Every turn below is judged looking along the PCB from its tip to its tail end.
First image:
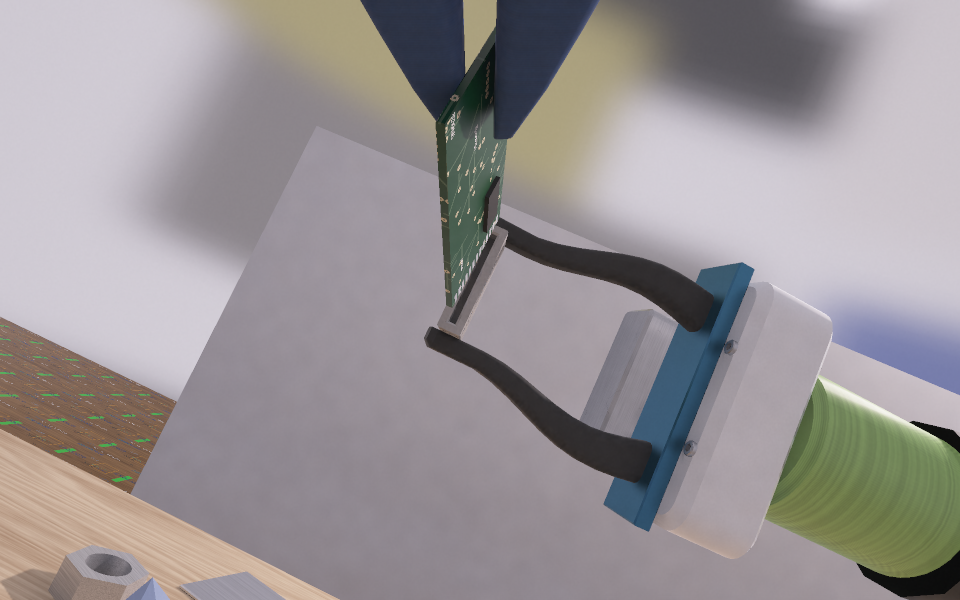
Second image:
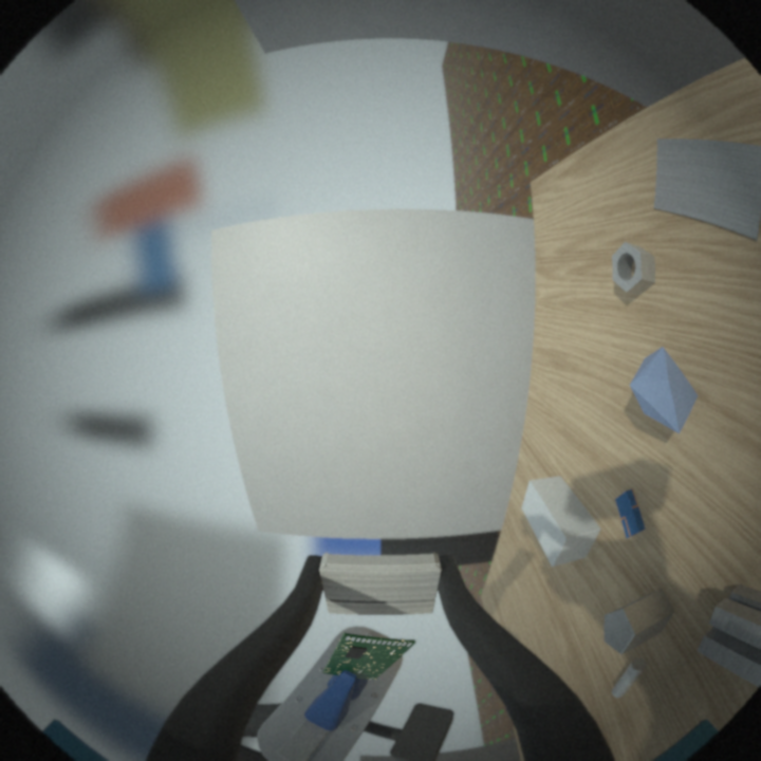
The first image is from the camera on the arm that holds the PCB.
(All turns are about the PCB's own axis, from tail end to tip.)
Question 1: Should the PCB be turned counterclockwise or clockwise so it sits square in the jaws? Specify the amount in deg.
clockwise, 25°
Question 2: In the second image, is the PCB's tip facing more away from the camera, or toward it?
toward
